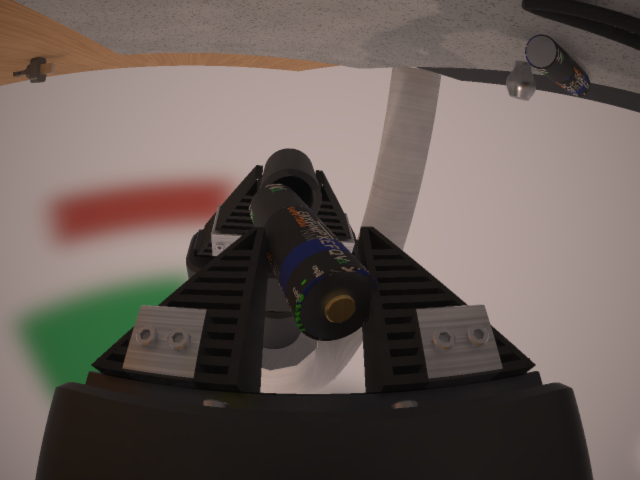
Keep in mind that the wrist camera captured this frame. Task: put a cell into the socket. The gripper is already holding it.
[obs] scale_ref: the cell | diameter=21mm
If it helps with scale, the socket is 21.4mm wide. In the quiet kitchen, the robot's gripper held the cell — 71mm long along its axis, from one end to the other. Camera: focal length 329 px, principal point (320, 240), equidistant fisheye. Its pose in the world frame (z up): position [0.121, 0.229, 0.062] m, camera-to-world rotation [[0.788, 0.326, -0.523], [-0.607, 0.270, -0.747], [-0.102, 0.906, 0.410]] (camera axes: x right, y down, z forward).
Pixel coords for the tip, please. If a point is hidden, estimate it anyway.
(274, 208)
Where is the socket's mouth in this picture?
(289, 199)
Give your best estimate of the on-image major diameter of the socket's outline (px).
48 px
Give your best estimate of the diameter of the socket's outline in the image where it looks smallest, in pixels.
44 px
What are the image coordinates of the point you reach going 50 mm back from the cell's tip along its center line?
(312, 266)
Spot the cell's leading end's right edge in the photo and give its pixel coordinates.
(299, 206)
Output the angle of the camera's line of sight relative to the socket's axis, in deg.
20°
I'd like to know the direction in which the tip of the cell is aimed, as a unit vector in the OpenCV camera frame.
[-0.33, -0.41, 0.85]
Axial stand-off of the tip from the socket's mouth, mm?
12.3 mm
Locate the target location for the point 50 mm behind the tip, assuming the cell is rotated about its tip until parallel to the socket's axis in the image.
(270, 275)
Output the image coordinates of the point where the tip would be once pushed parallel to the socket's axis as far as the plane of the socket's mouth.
(275, 198)
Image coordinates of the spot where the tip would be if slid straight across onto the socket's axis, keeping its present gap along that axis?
(290, 209)
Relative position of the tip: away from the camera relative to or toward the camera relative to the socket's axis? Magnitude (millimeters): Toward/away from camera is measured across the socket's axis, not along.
Toward, 0.7 mm
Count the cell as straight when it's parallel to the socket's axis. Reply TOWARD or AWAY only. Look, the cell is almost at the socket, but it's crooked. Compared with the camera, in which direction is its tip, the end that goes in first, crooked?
AWAY
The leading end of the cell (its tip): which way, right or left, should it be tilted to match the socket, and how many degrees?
Right, 13°
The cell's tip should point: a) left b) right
b
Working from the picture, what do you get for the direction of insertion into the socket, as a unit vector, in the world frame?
[-0.69, -0.72, -0.04]
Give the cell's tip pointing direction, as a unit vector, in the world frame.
[-0.84, -0.55, 0.01]
